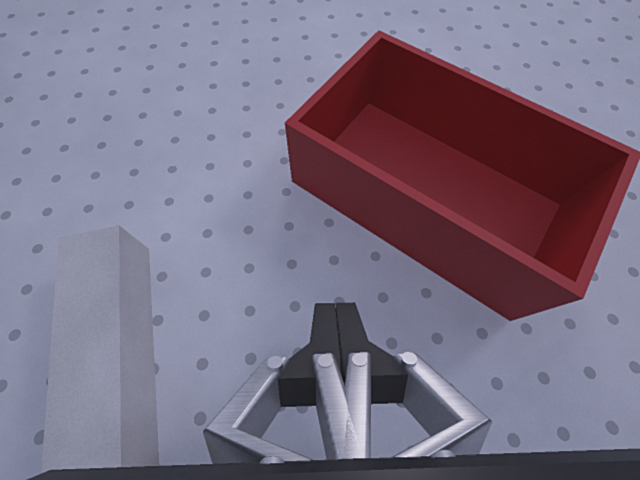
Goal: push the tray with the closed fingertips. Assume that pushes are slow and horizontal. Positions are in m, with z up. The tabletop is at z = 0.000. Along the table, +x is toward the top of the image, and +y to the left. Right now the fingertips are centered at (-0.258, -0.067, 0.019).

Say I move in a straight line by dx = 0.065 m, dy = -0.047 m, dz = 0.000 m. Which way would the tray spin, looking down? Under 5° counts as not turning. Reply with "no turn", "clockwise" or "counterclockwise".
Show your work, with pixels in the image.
The push goes from (334, 315) to (431, 179).
In the image, it goes mostly up.
The center of mass is at (437, 175).
The push's line passes through the center of mass.
Pushing up, through the center of mass, slides it with almost no turn.
Answer: no turn

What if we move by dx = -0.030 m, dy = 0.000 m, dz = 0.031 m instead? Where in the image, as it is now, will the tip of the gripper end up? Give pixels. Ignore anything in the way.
(342, 405)
